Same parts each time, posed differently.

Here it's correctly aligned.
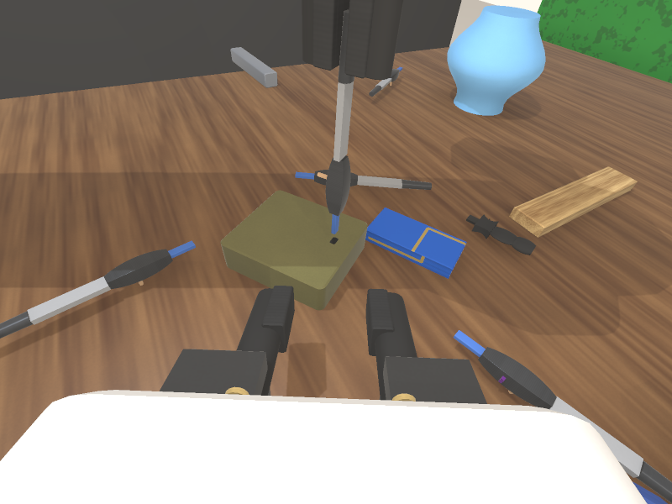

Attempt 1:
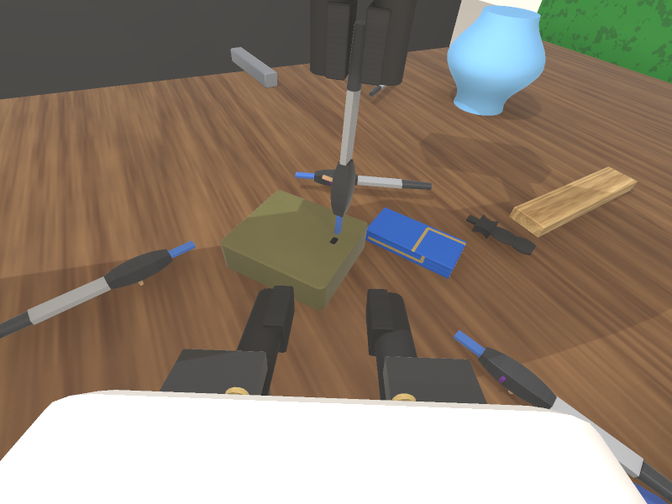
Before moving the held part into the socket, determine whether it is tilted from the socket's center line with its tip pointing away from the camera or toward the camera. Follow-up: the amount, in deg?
1° away

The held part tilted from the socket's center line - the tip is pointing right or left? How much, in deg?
1° left

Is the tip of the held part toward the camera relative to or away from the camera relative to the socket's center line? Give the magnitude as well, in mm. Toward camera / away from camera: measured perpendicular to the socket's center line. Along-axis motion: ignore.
3.1 mm away
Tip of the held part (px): [337, 231]

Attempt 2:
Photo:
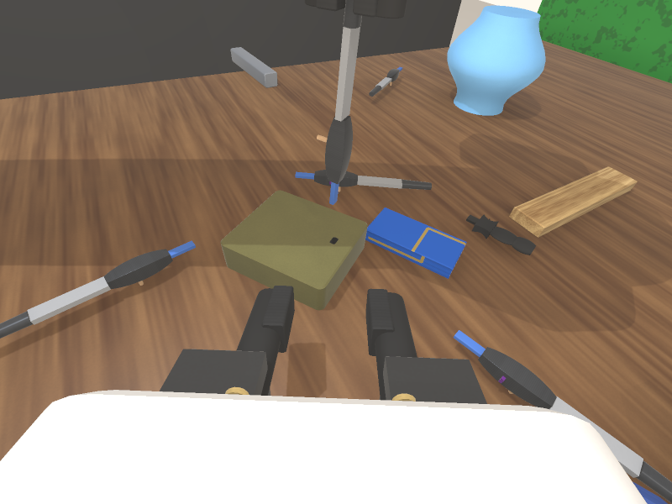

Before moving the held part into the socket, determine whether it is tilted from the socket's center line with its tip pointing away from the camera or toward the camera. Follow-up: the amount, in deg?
2° away

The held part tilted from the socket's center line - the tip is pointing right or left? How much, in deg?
2° left

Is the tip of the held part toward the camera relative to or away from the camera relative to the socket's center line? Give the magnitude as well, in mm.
3.2 mm away
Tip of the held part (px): [333, 201]

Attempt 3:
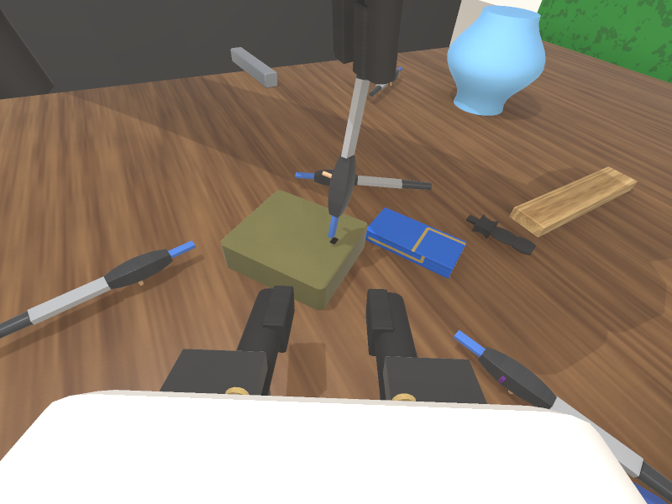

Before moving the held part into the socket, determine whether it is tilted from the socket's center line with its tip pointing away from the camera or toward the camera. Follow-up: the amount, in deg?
10° toward

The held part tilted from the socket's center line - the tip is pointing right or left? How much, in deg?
6° left

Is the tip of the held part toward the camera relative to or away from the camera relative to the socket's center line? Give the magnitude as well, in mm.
3.1 mm toward
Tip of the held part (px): [331, 236]

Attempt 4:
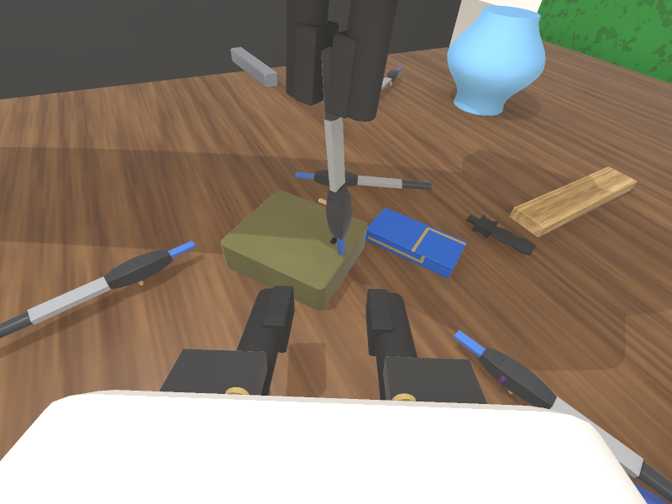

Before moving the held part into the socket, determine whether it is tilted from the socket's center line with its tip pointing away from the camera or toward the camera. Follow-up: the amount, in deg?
4° away

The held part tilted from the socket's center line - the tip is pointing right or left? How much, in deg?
6° right

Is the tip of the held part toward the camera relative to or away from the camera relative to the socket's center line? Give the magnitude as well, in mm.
8.4 mm toward
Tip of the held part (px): [341, 252]

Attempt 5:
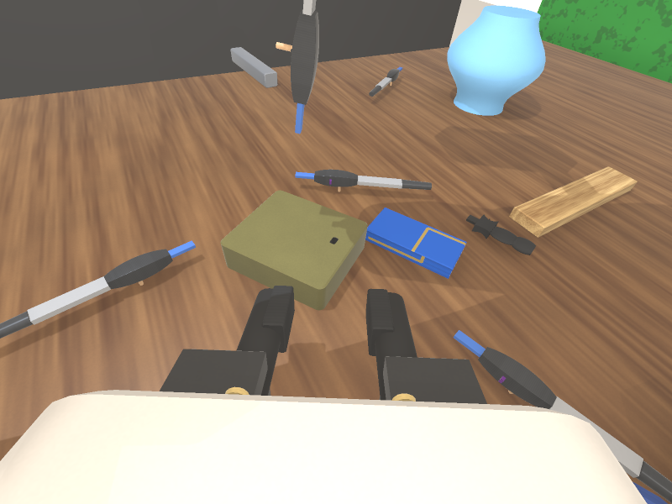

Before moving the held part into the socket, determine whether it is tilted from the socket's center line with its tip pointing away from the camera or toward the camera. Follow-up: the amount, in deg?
3° away

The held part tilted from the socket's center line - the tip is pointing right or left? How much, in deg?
6° left

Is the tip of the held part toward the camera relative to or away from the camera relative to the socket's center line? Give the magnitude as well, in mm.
9.1 mm away
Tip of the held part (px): [298, 130]

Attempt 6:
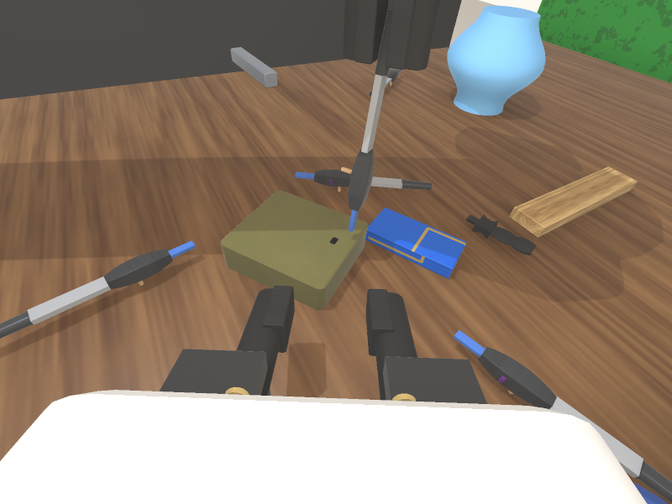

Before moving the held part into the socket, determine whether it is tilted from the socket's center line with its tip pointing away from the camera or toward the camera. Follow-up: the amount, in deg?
9° toward

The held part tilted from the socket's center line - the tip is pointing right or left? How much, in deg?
4° left

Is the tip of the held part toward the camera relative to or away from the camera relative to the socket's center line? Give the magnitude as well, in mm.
3.4 mm away
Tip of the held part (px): [351, 229]

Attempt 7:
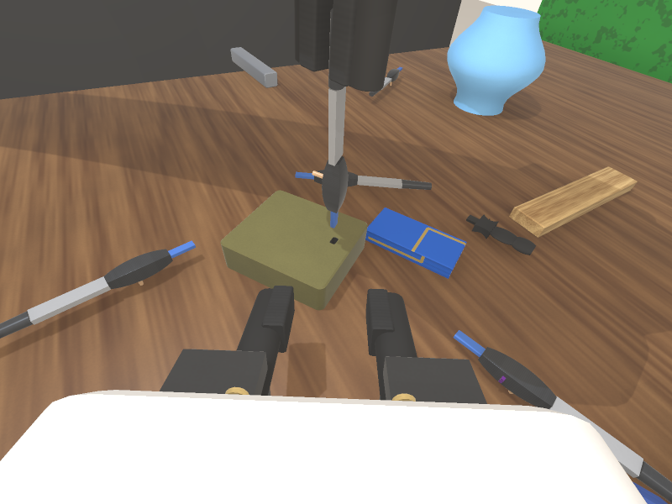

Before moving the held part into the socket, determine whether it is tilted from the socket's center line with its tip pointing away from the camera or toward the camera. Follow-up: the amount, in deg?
12° away

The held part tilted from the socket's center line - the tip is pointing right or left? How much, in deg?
2° right

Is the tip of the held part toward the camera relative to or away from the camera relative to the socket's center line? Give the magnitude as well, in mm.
1.3 mm toward
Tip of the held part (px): [333, 224]
